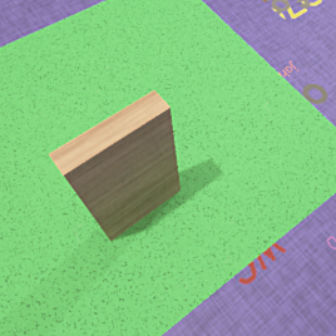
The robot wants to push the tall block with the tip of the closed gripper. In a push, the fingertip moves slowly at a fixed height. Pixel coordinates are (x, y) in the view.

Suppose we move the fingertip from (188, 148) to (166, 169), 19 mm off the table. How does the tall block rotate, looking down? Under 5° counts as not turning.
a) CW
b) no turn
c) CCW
b
